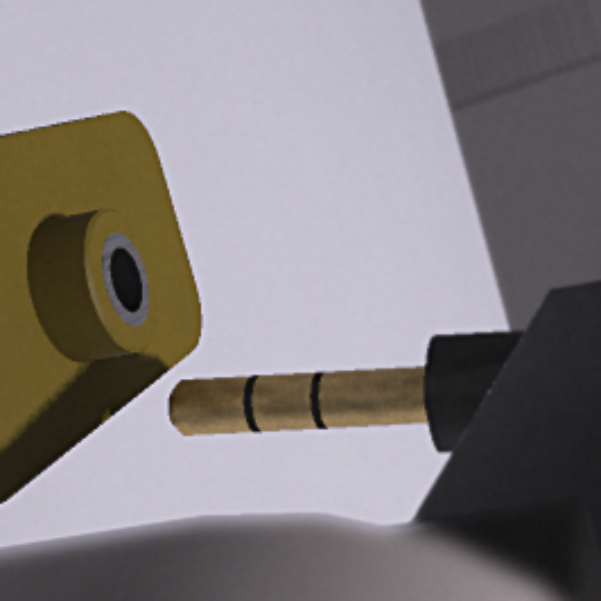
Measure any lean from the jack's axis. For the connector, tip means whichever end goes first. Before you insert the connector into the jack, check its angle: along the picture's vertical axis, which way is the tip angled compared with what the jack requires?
Up

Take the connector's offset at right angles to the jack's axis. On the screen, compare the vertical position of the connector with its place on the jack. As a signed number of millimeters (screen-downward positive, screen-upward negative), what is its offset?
+14.8 mm

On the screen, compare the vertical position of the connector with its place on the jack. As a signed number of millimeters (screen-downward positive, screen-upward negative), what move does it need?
-14.8 mm

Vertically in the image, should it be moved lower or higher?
Higher

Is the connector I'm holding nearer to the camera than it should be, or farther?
It's farther than it should be.

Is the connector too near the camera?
No
